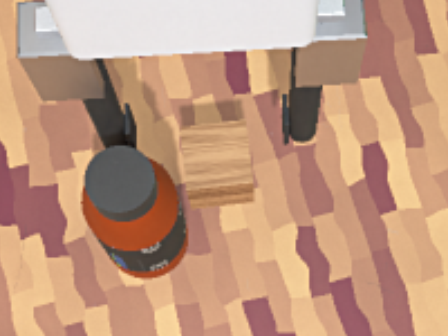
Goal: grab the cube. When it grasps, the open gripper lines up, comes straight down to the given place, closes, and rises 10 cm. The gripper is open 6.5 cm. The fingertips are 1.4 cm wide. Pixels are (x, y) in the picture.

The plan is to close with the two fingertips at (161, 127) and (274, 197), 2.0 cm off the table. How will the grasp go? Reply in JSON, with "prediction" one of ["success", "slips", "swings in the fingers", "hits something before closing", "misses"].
{"prediction": "success"}
